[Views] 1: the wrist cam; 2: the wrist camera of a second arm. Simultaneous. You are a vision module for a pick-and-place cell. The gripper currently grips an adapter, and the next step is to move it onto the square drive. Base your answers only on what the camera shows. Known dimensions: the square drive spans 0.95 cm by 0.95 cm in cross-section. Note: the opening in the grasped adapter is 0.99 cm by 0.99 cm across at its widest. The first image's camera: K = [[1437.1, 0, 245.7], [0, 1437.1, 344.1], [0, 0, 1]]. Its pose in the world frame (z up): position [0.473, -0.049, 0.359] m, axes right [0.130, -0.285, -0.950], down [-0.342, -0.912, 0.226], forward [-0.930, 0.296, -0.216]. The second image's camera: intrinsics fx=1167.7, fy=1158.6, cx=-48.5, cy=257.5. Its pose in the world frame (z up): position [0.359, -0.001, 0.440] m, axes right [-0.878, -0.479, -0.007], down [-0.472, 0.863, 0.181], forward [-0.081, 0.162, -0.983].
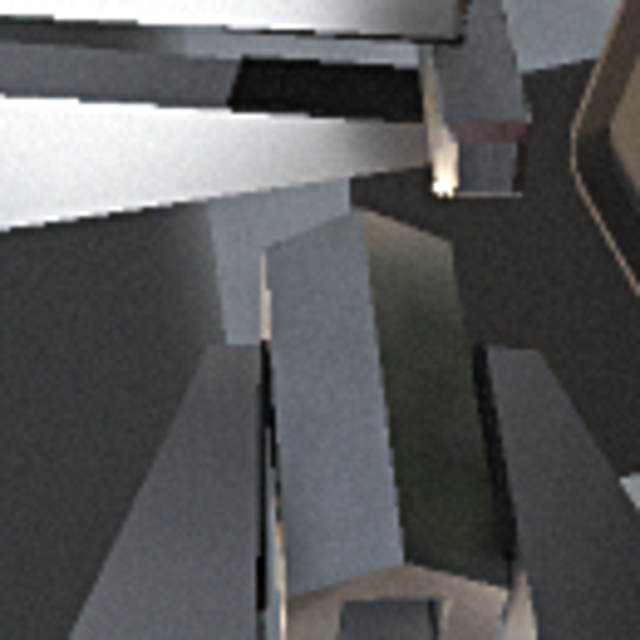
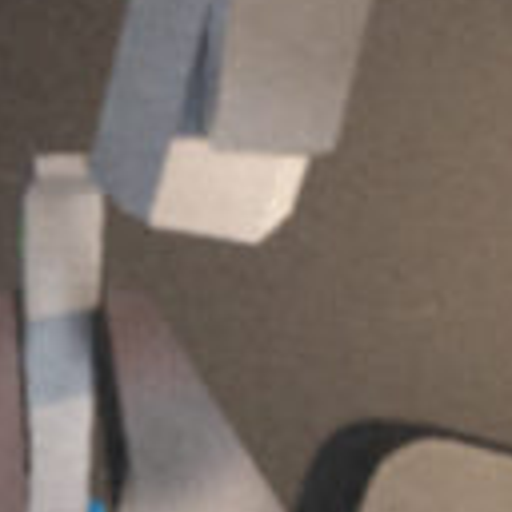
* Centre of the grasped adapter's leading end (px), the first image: x=353, y=277
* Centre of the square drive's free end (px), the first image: x=485, y=167
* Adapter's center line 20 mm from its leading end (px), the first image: x=370, y=426
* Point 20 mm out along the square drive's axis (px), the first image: x=507, y=288
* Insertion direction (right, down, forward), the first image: [0.02, -0.66, 0.75]
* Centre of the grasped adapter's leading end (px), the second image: x=187, y=197
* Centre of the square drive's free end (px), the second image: x=60, y=166
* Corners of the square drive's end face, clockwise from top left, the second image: x=27, y=153, x=89, y=152, x=96, y=179, x=30, y=180
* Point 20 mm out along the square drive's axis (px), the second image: x=65, y=7
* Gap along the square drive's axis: 2.2 mm
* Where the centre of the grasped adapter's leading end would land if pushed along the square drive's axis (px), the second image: x=186, y=215
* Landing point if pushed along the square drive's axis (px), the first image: x=352, y=265

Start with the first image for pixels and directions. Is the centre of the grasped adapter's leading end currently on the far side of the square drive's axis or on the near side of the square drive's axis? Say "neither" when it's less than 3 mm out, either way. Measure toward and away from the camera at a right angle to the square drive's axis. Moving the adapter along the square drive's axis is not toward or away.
Far side

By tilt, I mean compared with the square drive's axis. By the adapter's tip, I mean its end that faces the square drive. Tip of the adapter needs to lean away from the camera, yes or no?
Yes

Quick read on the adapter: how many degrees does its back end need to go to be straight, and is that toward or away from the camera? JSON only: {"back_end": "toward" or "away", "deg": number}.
{"back_end": "toward", "deg": 11}

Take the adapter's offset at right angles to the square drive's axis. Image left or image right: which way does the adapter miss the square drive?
Image left

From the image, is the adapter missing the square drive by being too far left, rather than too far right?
Yes

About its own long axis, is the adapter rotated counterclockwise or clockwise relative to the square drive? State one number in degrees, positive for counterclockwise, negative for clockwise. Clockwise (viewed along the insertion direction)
-2

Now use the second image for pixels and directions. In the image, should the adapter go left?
Yes

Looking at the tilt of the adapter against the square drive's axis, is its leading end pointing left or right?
Left

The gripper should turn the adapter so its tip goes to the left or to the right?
So the tip goes to the right.
